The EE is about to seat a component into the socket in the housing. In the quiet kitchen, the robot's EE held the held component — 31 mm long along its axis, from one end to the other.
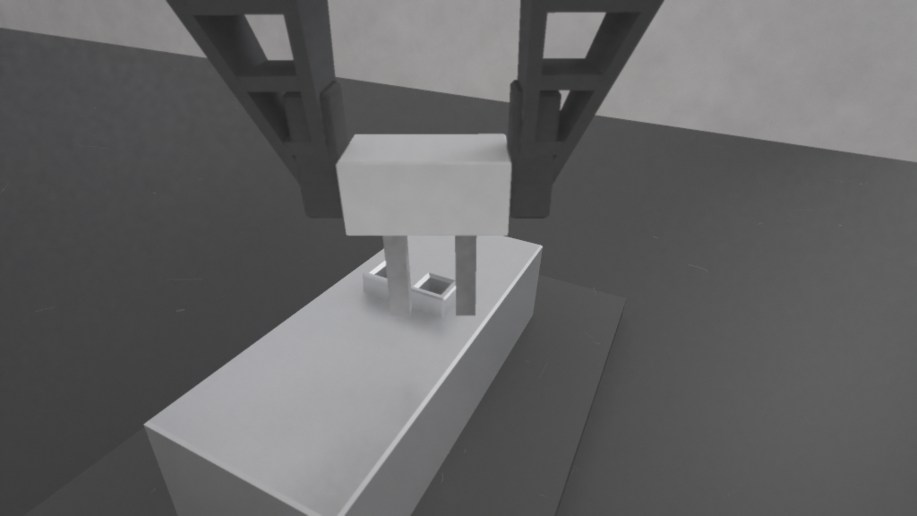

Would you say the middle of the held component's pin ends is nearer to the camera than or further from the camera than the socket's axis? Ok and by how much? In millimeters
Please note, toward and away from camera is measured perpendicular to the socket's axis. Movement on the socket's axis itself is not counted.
23 mm nearer

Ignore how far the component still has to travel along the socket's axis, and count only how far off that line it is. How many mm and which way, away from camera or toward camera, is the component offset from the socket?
23 mm toward the camera.

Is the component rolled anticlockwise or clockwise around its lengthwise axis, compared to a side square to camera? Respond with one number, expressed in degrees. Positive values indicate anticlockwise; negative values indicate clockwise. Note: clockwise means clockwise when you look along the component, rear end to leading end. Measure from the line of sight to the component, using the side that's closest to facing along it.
-5

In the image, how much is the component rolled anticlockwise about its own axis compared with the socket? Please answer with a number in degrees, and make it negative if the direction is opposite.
25

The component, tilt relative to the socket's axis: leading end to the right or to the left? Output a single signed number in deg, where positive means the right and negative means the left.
3

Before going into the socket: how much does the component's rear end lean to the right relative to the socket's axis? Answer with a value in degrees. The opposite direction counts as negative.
-3

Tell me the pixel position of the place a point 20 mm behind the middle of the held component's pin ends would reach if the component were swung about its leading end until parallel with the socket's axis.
(436, 211)

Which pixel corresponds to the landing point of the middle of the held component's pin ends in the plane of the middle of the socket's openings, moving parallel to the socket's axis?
(433, 338)

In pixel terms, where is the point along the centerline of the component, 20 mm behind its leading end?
(429, 213)

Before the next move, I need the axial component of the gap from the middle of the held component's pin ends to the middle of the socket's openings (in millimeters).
7

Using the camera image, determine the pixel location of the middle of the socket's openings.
(412, 276)

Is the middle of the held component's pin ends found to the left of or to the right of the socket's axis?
right

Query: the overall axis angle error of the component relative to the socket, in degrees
4
